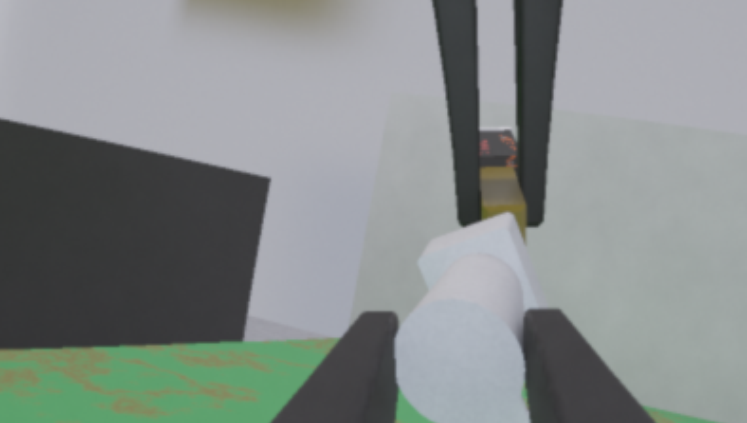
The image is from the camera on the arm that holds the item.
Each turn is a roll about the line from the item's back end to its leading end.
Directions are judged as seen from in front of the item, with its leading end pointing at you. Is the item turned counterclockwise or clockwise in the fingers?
Clockwise
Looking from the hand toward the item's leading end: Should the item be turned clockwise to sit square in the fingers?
Yes
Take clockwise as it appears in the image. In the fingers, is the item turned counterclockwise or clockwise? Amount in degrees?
Counterclockwise, 21 degrees
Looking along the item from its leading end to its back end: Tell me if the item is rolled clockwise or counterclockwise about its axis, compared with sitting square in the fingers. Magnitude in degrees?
Clockwise, 21 degrees
